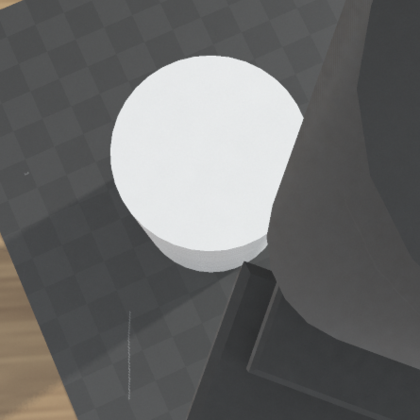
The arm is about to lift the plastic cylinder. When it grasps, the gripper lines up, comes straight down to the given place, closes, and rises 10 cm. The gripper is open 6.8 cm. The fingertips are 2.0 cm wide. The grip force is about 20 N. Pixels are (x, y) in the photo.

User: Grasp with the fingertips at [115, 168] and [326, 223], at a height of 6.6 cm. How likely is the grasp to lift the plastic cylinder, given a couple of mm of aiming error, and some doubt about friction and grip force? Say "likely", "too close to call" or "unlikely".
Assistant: too close to call
